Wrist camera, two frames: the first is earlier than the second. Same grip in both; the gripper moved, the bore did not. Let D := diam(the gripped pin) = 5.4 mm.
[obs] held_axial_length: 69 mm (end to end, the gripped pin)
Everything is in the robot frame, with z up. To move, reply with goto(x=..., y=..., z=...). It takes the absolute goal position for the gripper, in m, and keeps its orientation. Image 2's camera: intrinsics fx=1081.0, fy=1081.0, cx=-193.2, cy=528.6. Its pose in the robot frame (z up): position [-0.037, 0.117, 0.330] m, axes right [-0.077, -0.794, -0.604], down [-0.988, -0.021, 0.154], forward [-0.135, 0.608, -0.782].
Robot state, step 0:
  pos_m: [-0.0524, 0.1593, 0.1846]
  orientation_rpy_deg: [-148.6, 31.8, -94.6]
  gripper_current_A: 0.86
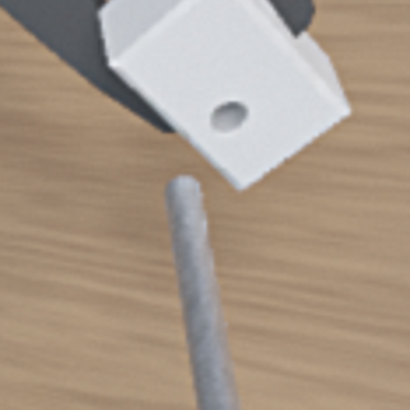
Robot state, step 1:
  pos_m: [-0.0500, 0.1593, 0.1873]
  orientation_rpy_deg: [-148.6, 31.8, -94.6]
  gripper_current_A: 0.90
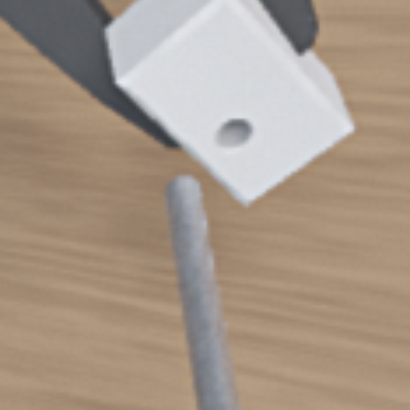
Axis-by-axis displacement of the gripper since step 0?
[0.0024, 0.0000, 0.0027]

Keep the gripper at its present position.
goto(x=-0.0500, y=0.1593, z=0.1873)

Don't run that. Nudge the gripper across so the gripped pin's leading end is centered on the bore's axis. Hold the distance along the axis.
goto(x=-0.0509, y=0.1505, z=0.1816)

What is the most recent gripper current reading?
0.90 A
